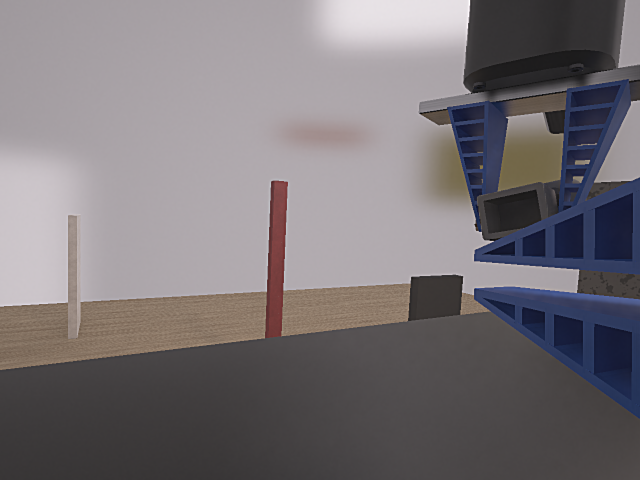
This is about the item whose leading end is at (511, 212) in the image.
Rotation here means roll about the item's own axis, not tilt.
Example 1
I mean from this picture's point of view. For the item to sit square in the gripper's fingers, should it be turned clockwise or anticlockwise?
clockwise

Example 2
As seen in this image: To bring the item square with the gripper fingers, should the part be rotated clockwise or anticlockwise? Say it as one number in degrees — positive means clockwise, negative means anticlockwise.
13

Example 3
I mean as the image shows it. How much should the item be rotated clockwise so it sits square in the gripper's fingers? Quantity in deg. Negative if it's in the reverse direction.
13

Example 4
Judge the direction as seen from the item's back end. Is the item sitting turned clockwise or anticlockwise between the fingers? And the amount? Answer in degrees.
clockwise, 13°
